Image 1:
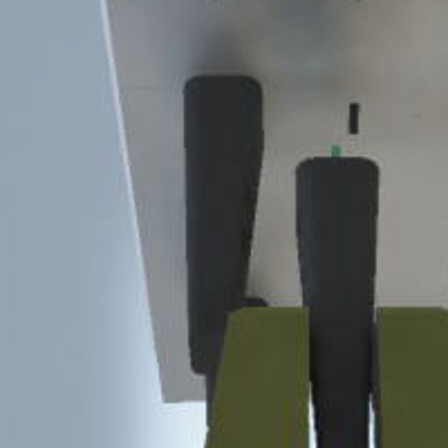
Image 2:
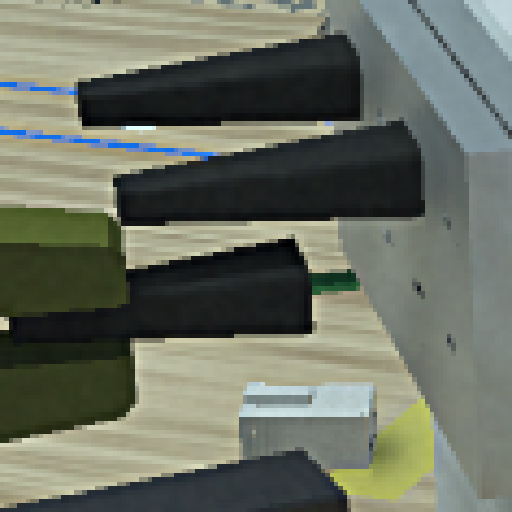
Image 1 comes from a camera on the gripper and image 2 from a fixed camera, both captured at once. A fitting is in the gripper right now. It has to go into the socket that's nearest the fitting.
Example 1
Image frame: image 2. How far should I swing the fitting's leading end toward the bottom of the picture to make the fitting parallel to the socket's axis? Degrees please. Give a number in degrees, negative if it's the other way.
0

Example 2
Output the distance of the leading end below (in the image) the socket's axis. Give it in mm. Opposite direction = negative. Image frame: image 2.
-1.6

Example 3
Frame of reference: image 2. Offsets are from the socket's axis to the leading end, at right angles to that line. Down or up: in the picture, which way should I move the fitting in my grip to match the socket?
down

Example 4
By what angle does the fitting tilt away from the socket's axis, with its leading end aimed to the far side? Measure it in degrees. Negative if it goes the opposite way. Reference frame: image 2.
0

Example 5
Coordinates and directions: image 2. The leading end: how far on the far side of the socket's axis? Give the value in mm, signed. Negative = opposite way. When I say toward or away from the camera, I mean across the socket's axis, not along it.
-1.2

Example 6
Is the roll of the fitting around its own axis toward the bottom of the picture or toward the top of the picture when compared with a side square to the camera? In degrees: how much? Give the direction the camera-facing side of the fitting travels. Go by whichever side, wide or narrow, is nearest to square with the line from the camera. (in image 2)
Can't tell exactly from this view: somewhere between 5° up and 47° down. A closer look or another angle would help.

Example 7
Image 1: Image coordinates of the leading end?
(335, 160)

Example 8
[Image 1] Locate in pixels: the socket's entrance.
(353, 118)

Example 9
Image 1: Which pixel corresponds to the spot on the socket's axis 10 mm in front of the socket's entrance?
(356, 189)

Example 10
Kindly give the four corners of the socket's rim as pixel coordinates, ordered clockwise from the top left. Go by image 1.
(349, 102), (359, 102), (358, 134), (348, 134)

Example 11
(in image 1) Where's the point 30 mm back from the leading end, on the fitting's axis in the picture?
(342, 412)

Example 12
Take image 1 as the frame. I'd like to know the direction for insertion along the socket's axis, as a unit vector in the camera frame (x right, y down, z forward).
[-0.01, -0.78, 0.62]

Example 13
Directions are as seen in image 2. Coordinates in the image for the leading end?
(355, 279)

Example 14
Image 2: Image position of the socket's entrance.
(418, 288)

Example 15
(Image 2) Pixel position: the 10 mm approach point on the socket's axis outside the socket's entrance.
(323, 299)

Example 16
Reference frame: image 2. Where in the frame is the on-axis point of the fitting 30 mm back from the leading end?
(64, 312)

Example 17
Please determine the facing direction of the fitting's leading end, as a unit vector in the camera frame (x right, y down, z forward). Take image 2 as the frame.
[0.98, -0.13, 0.16]

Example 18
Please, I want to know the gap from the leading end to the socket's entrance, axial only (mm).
6.6 mm

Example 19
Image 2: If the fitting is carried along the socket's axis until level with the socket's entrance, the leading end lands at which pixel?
(418, 272)

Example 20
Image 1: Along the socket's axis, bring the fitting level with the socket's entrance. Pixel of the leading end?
(334, 115)
